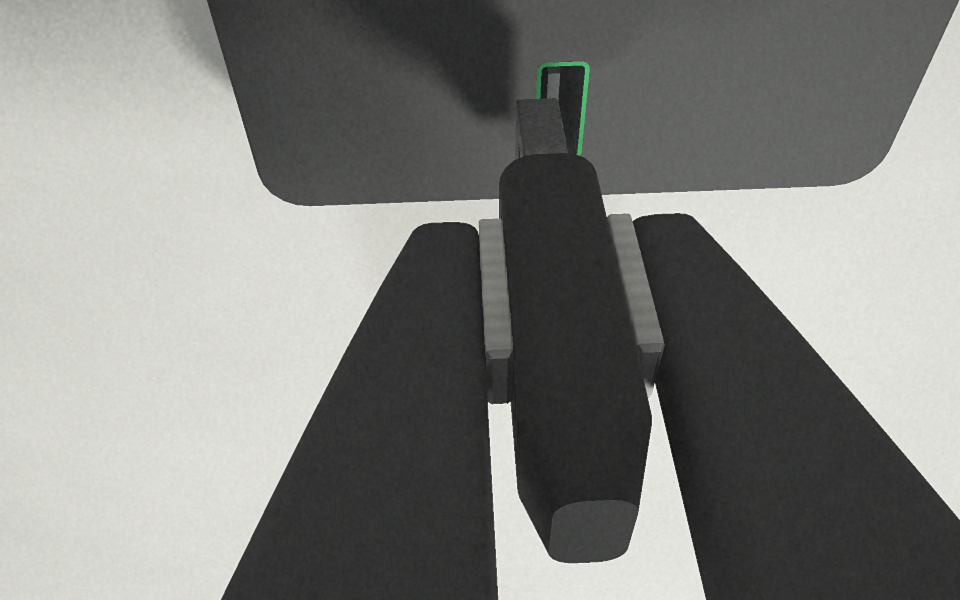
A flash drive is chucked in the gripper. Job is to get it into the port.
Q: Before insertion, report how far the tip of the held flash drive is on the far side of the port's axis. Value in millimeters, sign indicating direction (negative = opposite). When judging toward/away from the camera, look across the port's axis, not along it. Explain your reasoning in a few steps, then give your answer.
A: Tip at (535, 143), port at (560, 113)
Gap along the axis ≈ 6.2 mm
Pushed straight in, it lands at (530, 112)
Its miss has a component of 6.3 px closer to the camera
Scale that way ≈ 7.16 px/mm
Offset = 6.3 / 7.16 = 0.9 mm
Final answer: -0.9
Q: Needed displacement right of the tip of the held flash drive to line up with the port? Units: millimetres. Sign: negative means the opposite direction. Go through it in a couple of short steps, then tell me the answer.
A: Tip at (535, 143), port at (560, 113)
Gap along the axis ≈ 6.2 mm
Pushed straight in, it lands at (530, 112)
Its miss has a component of 29.2 px left
Scale that way ≈ 8.53 px/mm
Offset = 29.2 / 8.53 = 3.4 mm
Final answer: +3.4
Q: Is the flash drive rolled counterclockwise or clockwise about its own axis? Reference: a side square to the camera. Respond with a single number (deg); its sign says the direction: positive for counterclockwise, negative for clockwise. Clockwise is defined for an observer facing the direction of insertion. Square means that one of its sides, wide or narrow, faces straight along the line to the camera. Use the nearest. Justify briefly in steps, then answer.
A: Across its tip, its midline runs from (515, 144) to (555, 143)
Square to the camera, that would run from (515, 147) to (554, 140)
So it's rolled about 9° clockwise
Final answer: -9
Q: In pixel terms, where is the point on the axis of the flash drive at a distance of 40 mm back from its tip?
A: (580, 454)
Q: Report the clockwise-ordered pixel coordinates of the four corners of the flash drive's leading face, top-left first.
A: (516, 98), (558, 96), (552, 185), (514, 186)
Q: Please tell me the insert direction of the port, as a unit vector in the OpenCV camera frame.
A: [-0.04, -0.74, 0.68]
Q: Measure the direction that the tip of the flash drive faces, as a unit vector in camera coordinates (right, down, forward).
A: [-0.04, -0.74, 0.68]
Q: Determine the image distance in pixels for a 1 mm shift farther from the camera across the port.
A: 7.1
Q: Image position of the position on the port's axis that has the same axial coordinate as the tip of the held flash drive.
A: (566, 144)
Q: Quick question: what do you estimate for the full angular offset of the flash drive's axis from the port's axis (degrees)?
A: 0°
